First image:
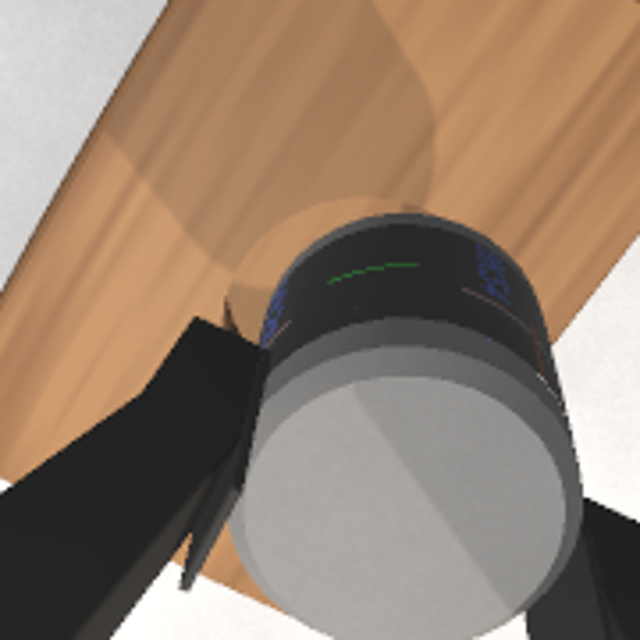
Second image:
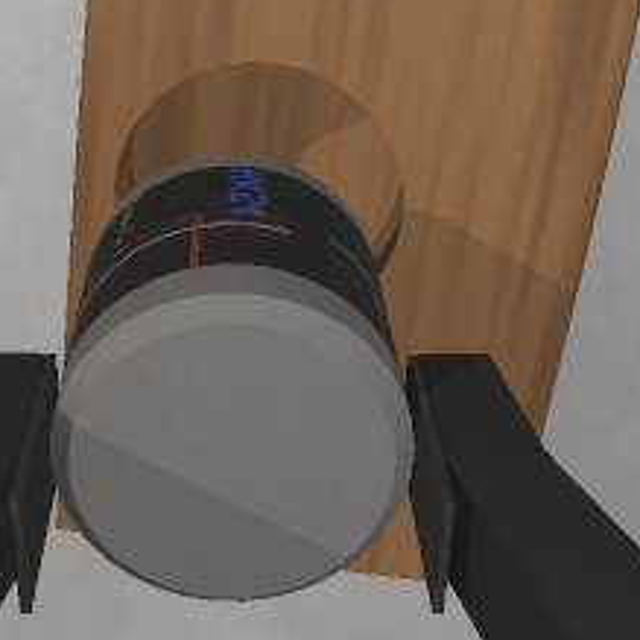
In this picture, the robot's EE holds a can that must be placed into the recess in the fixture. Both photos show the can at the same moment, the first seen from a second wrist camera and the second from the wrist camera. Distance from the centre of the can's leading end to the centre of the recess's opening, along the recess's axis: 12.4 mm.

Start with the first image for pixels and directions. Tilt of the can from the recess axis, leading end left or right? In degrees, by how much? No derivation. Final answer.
right, 4°
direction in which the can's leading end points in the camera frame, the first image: [-0.02, -0.45, 0.89]
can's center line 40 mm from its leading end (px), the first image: [404, 513]
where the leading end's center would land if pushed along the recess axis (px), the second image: [241, 243]
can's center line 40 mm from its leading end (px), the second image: [231, 462]
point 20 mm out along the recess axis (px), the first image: [371, 402]
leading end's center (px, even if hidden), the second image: [232, 283]

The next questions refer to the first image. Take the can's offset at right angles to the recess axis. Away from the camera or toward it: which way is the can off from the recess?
toward

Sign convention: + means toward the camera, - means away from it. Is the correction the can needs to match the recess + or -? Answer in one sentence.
The correction is -.
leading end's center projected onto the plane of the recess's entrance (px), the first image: [396, 298]
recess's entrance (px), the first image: [362, 327]
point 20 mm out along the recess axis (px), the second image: [244, 265]

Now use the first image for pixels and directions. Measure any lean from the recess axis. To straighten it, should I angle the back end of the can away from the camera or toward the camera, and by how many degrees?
Away from the camera, 3 degrees
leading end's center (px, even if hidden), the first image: [404, 340]
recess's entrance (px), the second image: [258, 202]

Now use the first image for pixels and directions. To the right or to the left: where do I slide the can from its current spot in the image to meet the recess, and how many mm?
To the left, 5.1 mm

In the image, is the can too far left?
No

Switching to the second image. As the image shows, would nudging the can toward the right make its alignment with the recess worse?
No

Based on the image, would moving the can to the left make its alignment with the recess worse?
Yes
